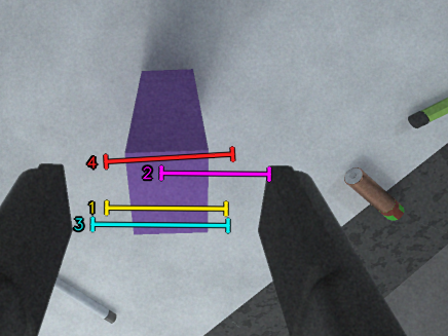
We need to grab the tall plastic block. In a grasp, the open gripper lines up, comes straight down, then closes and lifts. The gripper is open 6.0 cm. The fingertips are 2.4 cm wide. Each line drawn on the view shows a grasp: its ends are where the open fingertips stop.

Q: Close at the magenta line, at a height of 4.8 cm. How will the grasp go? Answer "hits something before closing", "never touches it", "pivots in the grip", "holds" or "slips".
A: hits something before closing
